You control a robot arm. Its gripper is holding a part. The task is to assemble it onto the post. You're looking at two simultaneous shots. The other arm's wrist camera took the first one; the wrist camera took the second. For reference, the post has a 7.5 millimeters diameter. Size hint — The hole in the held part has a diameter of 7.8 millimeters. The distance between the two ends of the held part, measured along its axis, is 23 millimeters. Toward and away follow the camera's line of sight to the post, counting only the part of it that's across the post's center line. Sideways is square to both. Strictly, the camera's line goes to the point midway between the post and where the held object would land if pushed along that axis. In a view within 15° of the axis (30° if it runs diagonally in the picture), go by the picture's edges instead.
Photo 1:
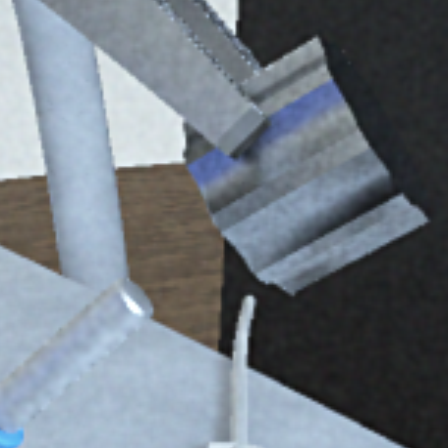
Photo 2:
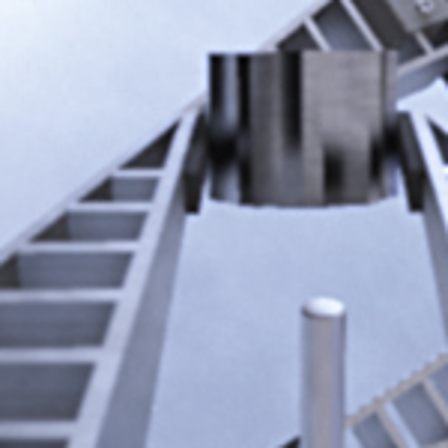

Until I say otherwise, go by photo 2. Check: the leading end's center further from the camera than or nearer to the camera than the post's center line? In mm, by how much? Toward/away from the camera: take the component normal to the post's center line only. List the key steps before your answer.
Photo 2: leading end at (302, 196), post at (322, 306)
Photo 1: leading end at (242, 204), post at (137, 295)
Let g be the gap along the axis, d the offset away from photo 2's camera, and s the offset to the right in photo 2
s ≈ -3.1 mm
In photo 2 it looks 16.9 mm out along the axis: 0.92 g + 0.39 d = 16.9
In photo 1 it looks -0.5 mm across the axis (down is positive): 0.81 d - 0.59 s = -0.5
Solving: g = 19.6 mm, d = -2.9 mm
Answer: 2.9 mm nearer
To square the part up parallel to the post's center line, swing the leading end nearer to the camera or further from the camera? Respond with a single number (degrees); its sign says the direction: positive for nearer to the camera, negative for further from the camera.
-10
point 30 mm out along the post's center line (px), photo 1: (297, 164)
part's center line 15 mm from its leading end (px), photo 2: (302, 100)
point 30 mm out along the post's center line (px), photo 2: (322, 127)
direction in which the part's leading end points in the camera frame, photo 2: [0.01, 1.00, 0.06]
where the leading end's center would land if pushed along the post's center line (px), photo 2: (303, 314)
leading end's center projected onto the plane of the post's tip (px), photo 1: (142, 287)
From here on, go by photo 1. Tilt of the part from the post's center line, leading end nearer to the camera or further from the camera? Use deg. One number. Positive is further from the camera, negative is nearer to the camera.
6
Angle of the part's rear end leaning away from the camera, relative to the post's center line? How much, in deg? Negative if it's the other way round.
-6
